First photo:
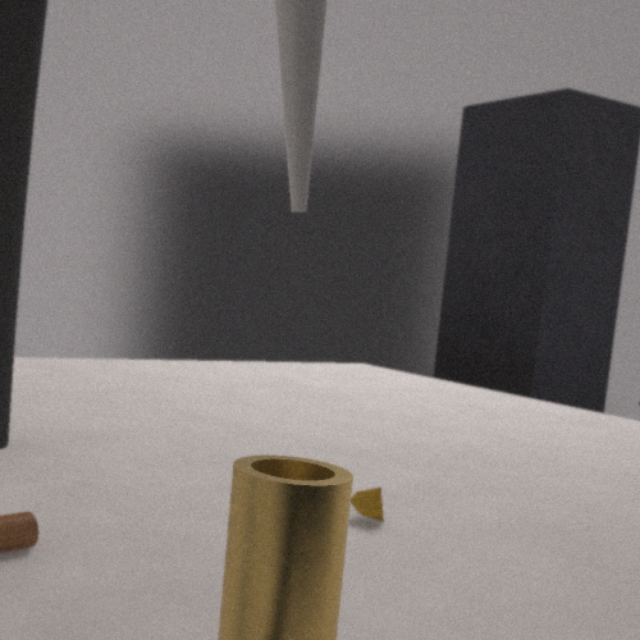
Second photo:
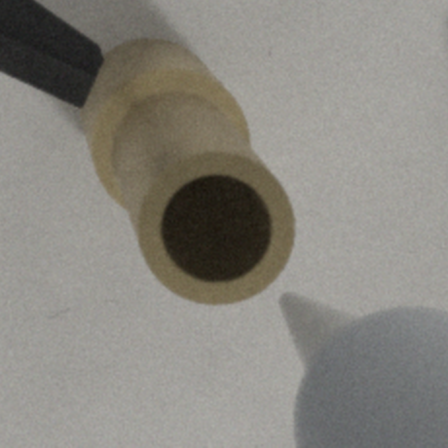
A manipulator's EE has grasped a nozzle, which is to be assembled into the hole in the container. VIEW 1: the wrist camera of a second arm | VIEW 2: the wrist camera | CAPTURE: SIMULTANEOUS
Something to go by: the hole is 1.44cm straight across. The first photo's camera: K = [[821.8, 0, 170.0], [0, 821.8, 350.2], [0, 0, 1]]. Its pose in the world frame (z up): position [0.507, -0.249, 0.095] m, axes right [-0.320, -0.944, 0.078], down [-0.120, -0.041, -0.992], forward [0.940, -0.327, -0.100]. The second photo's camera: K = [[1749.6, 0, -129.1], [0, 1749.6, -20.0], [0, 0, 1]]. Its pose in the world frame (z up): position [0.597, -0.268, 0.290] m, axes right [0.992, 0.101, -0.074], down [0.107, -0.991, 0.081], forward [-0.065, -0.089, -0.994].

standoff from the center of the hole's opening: 43.6 mm
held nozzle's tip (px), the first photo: (299, 211)
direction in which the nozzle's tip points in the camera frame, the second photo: [0.07, 0.01, 1.00]
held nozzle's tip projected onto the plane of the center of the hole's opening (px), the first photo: (275, 466)
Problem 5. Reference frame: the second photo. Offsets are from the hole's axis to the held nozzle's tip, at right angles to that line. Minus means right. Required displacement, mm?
2.4 mm
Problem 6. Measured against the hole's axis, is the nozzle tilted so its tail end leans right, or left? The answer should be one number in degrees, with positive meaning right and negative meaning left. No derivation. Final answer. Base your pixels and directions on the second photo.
0
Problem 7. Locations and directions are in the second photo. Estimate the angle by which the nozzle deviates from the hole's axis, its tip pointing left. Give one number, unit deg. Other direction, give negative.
0
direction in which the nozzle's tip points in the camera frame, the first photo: [0.01, 0.99, 0.13]
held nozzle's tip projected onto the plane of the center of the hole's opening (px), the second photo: (235, 214)
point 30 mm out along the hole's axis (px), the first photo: (309, 294)
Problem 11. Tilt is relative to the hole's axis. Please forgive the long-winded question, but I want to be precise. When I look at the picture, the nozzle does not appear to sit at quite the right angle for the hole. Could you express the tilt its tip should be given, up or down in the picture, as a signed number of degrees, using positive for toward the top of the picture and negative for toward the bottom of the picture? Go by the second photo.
+5°
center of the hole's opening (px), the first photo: (292, 469)
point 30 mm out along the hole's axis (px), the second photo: (248, 287)
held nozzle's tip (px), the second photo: (290, 302)
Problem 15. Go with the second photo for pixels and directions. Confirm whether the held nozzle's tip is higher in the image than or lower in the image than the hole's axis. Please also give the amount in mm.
higher, 2.0 mm
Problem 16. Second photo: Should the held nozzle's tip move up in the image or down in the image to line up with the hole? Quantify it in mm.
down, 2.0 mm
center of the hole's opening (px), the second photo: (216, 228)
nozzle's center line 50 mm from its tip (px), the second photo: (401, 412)
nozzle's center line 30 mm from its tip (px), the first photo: (300, 25)
